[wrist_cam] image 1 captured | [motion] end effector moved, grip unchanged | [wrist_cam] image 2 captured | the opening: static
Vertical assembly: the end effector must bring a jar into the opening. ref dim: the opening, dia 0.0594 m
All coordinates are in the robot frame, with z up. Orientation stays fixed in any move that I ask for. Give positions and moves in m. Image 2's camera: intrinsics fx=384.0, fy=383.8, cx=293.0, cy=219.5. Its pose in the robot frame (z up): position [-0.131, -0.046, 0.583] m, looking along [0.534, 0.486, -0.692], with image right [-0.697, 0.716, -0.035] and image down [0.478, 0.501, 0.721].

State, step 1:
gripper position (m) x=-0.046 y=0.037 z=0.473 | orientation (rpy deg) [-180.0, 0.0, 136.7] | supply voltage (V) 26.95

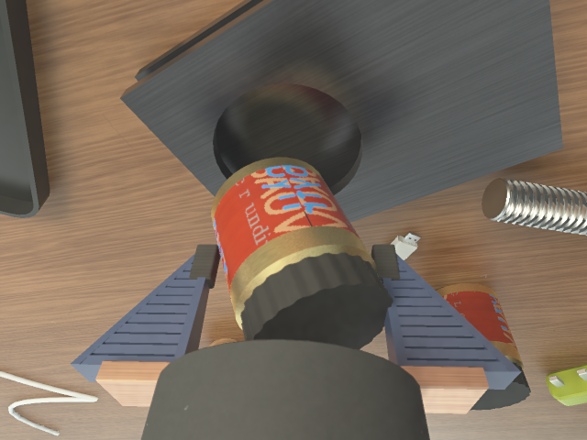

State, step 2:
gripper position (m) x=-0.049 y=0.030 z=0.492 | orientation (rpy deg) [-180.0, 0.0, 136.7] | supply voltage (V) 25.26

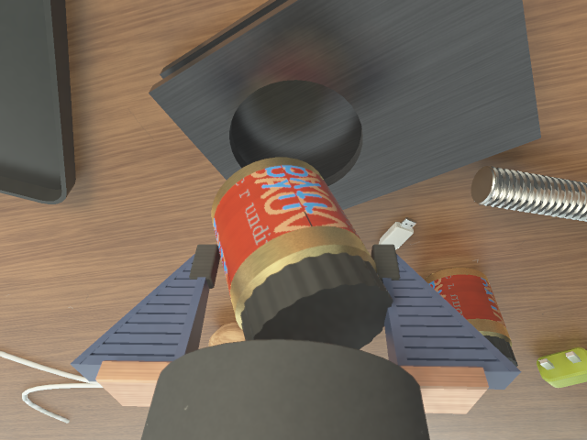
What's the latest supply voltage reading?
25.26 V
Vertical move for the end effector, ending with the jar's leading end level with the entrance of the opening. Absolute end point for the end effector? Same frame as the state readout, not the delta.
x=-0.049 y=0.030 z=0.466
